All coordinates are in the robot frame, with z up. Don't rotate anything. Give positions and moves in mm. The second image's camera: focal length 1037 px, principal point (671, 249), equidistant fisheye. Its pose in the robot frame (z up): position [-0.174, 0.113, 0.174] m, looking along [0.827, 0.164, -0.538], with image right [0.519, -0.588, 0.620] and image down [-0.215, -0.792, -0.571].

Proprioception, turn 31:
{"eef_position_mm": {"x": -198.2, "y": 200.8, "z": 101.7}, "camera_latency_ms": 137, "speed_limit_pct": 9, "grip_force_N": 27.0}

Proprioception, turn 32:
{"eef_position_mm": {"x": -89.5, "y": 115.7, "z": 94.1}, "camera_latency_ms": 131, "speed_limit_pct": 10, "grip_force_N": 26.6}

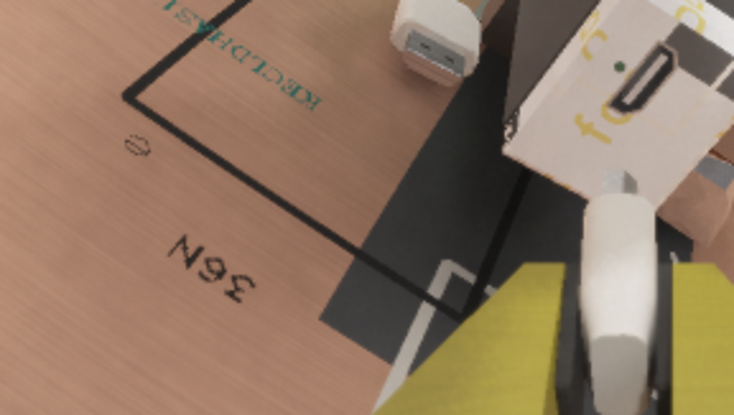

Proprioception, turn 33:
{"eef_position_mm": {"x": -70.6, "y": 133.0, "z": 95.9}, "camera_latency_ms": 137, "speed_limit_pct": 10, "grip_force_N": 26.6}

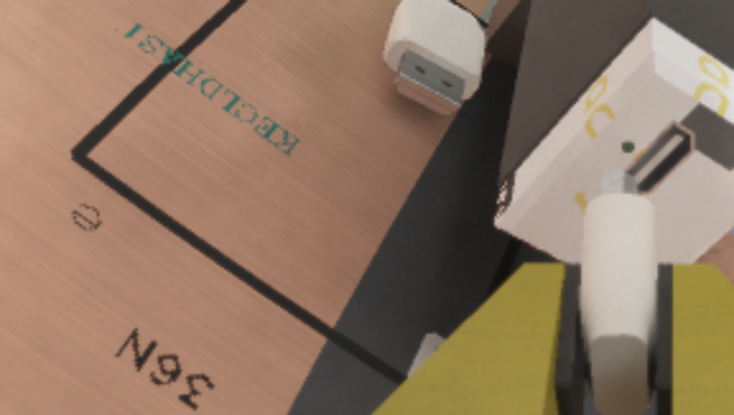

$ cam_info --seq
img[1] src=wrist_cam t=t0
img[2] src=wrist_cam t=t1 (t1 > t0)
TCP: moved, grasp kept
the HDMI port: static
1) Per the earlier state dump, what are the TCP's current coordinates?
{"x": -70.6, "y": 133.0, "z": 95.9}
